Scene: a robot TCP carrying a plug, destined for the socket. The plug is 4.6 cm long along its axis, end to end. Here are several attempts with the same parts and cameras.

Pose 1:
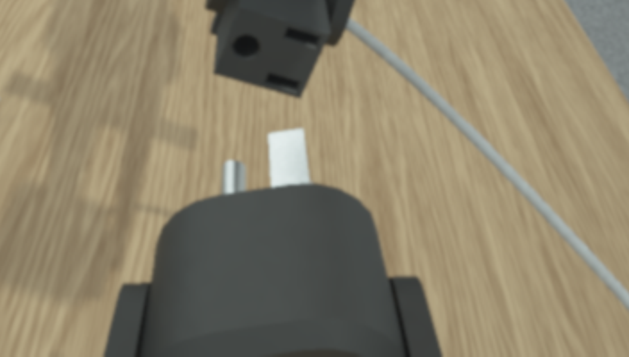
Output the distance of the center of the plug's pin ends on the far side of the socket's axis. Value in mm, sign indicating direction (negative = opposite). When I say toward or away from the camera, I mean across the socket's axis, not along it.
5
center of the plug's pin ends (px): [264, 163]

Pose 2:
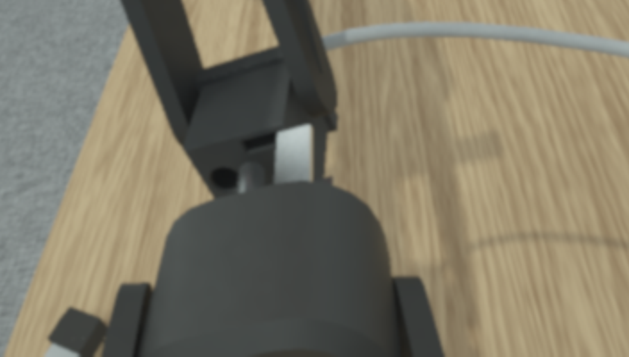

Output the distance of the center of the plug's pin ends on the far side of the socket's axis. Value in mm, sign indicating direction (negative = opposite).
-5
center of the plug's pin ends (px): [281, 162]

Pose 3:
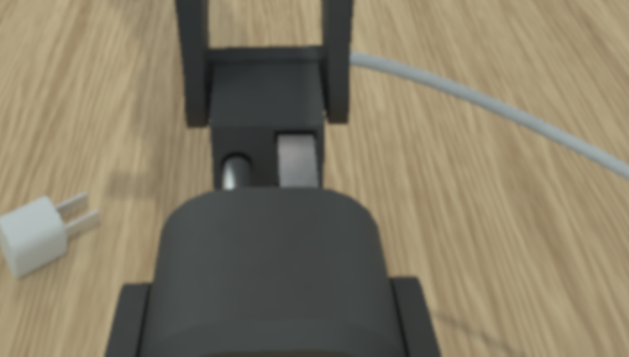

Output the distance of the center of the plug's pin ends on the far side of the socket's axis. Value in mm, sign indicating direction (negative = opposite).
0
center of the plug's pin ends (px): [268, 165]

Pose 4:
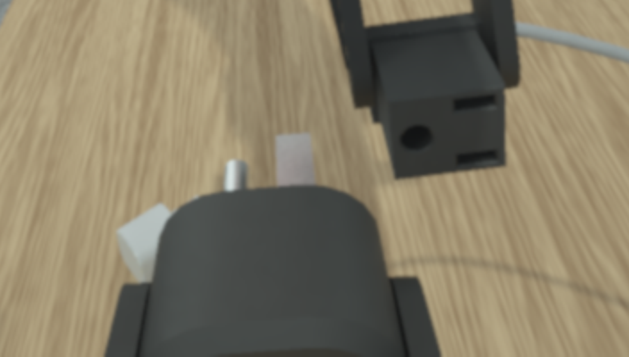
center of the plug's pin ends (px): [268, 165]

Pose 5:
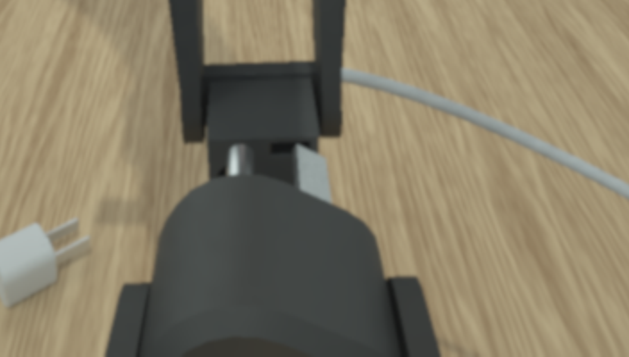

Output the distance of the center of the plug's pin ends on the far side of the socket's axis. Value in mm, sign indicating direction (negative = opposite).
-4
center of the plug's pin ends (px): [268, 165]

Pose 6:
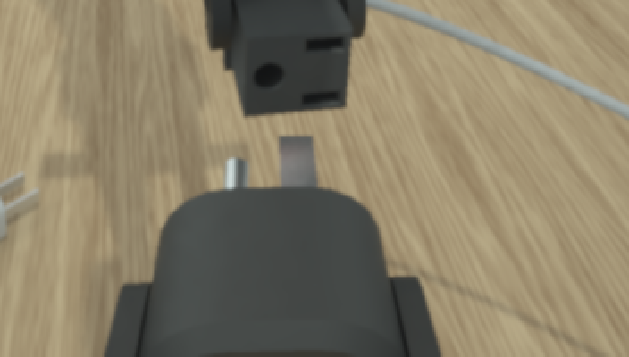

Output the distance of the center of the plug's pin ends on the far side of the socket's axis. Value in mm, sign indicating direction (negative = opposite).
9
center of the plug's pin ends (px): [268, 165]

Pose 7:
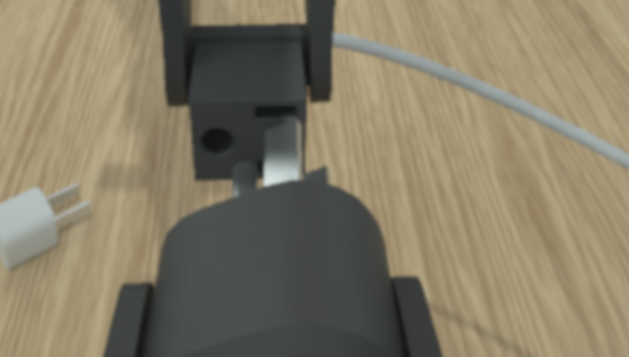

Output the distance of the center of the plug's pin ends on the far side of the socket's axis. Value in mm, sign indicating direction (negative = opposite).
3
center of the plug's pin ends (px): [273, 158]

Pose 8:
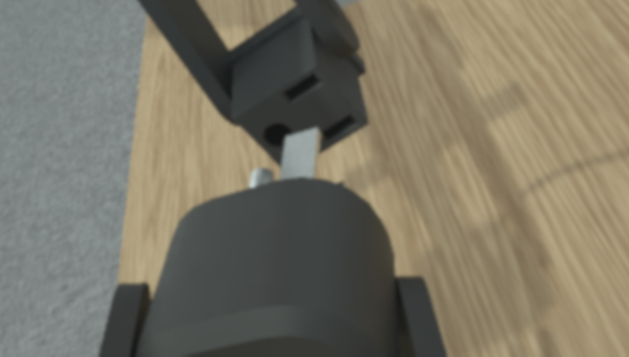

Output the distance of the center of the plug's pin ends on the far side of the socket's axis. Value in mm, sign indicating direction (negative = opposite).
0
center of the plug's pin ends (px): [291, 167]
